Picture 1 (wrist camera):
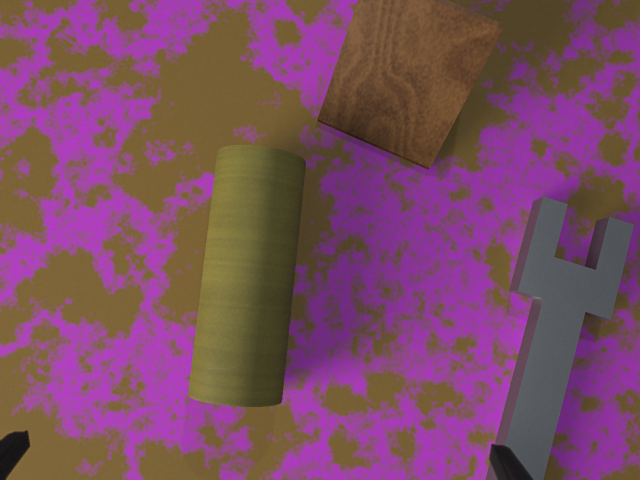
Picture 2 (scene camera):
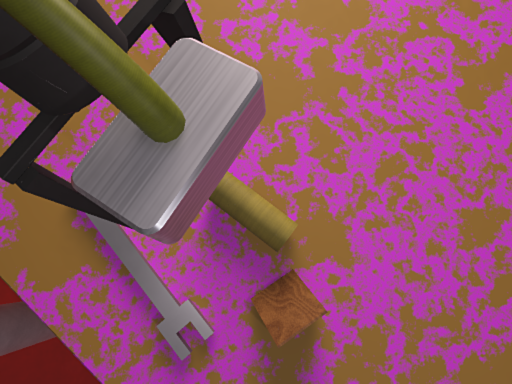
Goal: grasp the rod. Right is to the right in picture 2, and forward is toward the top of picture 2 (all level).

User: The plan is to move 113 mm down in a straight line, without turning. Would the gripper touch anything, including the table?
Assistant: Yes.
